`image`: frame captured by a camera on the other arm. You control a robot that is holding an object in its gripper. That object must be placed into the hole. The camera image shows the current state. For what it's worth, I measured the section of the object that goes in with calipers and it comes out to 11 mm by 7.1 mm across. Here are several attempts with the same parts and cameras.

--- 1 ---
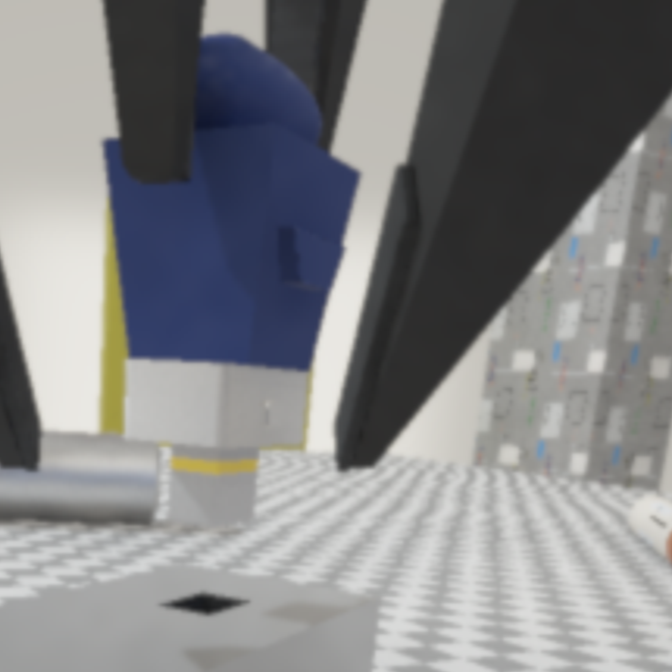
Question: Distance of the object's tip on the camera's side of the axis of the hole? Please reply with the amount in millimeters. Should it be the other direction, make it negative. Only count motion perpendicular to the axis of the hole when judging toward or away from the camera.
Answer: 0.0
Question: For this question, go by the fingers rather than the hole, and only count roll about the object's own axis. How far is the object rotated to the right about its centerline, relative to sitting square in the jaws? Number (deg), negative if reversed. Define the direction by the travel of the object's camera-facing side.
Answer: 0.0
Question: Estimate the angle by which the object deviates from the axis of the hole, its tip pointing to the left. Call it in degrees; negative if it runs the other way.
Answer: 0.0
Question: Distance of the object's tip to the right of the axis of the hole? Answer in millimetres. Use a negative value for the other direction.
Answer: 0.0
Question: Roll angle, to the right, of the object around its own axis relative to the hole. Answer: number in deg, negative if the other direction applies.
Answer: 0.0
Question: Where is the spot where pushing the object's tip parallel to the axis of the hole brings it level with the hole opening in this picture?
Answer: [205, 603]
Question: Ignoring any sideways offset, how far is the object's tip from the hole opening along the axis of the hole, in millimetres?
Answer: 11.3 mm

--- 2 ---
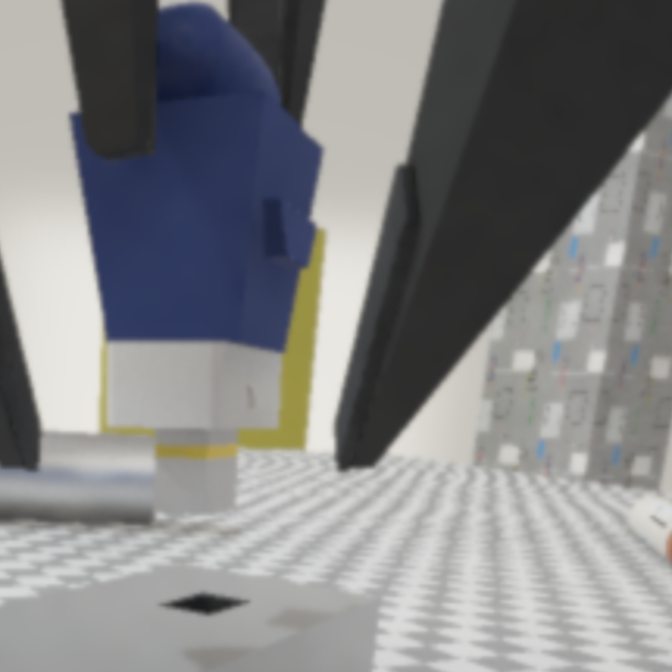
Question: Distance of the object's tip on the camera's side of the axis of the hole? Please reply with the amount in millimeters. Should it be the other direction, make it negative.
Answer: 3.9
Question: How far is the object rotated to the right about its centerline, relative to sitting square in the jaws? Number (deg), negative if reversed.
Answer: 9.0
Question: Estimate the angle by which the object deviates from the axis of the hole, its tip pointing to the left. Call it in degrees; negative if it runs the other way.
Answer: -2.5
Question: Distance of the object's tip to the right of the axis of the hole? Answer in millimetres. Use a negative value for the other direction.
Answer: -2.1
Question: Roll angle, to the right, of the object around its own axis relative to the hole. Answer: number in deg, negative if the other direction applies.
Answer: 9.0
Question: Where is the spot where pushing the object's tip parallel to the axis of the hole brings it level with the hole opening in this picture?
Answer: [189, 608]
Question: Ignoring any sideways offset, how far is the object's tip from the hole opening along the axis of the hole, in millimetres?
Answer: 13.1 mm
